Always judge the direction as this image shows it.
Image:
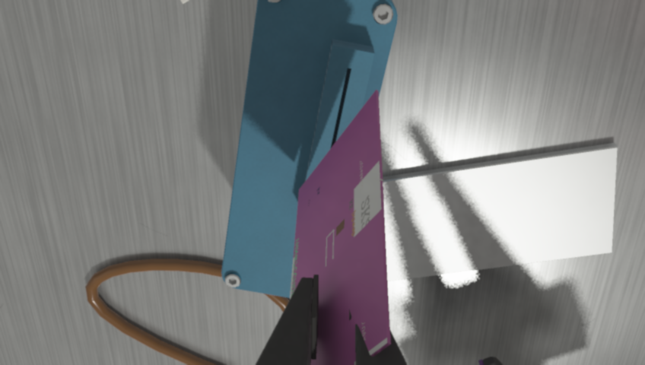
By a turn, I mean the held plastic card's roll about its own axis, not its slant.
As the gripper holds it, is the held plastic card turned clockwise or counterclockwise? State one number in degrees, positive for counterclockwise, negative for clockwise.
-28
